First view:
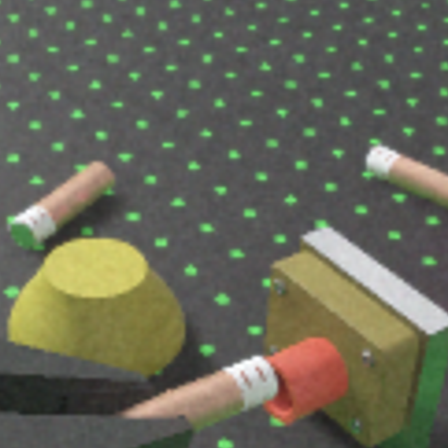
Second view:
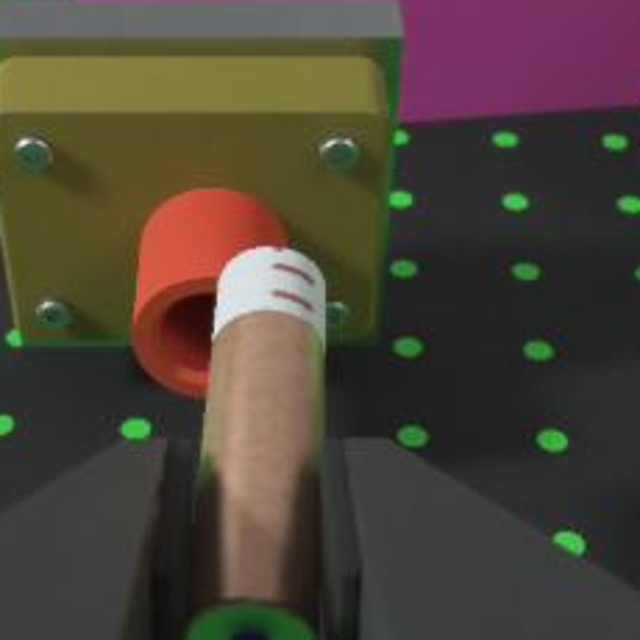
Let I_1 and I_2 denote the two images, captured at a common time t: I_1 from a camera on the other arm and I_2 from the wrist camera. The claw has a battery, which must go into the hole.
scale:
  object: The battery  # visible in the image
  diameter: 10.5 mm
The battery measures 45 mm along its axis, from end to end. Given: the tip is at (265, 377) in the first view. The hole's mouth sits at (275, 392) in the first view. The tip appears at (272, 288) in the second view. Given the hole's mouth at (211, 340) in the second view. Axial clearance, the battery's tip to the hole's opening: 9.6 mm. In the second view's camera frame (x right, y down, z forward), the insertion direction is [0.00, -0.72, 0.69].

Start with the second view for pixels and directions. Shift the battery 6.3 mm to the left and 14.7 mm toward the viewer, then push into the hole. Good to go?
Not yet. That move goes the wrong way. Swing the battery's rear end 2.6° to the right, pivoting on its tip. Move the battery 6.3 mm to the left and 14.7 mm away from the viewer. Then guide it straight in.
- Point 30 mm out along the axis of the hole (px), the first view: (176, 439)
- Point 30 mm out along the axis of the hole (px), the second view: (203, 542)
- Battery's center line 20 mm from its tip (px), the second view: (263, 428)
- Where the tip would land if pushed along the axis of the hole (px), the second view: (271, 230)
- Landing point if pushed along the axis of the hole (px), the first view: (297, 362)
